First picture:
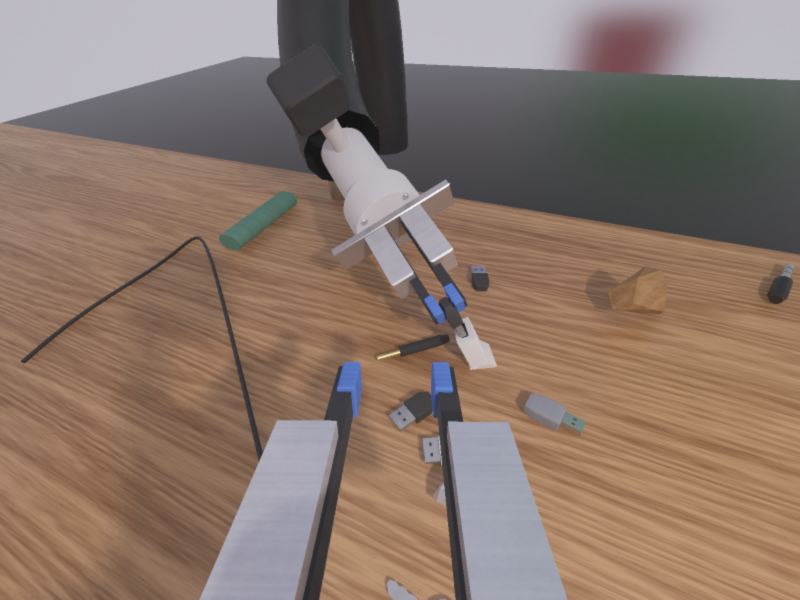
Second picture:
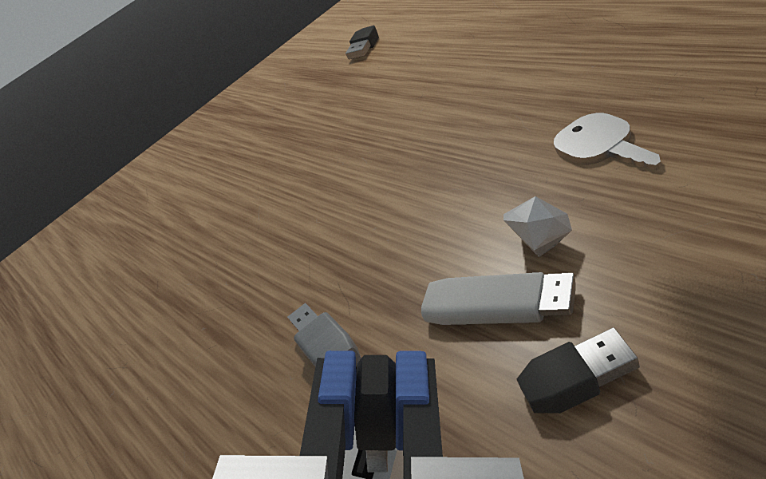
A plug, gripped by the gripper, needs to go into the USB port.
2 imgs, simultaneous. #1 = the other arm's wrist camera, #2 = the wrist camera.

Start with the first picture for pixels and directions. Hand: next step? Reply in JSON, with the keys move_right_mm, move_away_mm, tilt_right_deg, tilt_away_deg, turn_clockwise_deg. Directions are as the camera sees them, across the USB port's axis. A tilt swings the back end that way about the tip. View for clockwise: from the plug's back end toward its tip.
{"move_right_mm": 2.1, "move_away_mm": 0.6, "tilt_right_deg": 0, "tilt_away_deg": 0, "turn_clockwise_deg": 13}
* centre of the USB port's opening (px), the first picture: (463, 330)
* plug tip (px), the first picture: (459, 331)
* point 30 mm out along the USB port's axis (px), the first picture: (448, 301)
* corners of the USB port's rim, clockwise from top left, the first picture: (457, 325), (464, 322), (468, 335), (461, 338)
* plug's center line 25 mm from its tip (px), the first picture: (447, 307)
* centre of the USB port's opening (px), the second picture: (368, 452)
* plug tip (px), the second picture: (378, 447)
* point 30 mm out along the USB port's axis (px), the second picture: (364, 379)
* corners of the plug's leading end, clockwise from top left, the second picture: (368, 423), (388, 423), (387, 472), (367, 472)
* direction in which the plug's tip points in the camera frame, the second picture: [0.01, 0.70, 0.71]
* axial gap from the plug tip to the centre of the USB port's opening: 1.5 mm
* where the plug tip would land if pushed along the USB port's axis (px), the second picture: (378, 450)
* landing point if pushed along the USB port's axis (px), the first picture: (460, 332)
